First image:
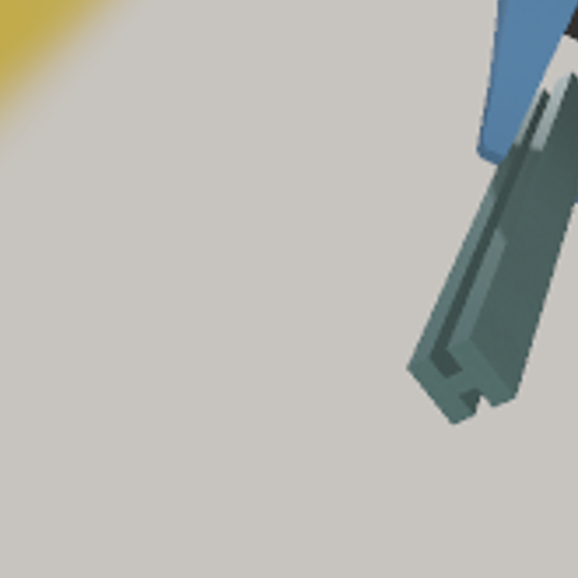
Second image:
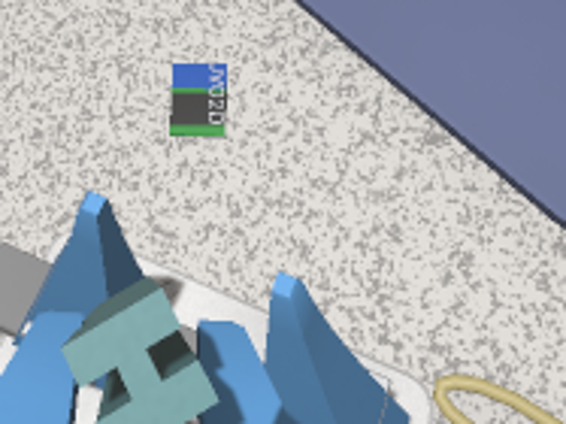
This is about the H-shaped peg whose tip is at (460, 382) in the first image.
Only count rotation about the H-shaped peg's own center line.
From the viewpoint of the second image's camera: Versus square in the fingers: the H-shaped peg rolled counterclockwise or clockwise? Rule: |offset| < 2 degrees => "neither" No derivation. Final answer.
counterclockwise

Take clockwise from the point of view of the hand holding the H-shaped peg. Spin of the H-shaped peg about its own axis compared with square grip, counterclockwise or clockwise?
counterclockwise
